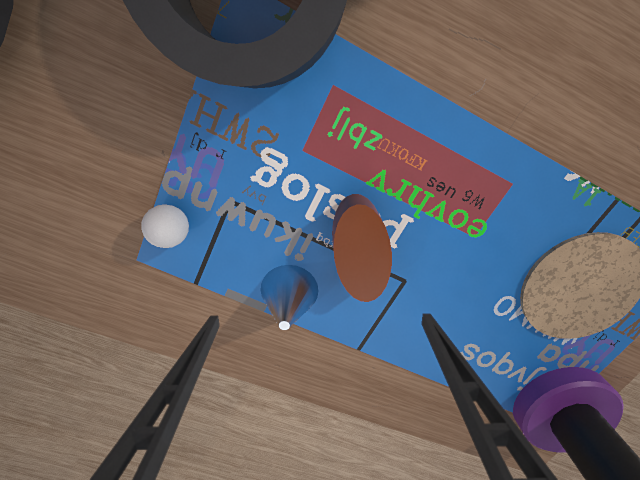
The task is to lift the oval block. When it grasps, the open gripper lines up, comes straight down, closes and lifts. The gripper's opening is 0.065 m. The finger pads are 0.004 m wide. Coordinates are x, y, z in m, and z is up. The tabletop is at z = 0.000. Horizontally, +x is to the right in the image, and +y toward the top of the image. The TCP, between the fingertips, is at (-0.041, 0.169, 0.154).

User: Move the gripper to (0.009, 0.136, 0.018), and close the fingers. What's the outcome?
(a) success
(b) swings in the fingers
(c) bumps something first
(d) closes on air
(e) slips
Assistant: c

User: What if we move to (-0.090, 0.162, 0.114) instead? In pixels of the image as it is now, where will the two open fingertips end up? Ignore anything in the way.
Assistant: (131, 279) and (281, 277)
